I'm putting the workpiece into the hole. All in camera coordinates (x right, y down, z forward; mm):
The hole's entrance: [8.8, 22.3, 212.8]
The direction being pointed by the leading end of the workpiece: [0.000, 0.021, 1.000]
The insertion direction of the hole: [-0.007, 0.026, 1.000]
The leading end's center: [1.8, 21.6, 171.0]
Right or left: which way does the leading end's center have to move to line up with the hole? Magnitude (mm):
Right, 7.3 mm

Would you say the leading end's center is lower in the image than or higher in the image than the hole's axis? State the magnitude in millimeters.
Lower, 0.4 mm

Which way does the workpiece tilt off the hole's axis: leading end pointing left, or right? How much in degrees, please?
0°
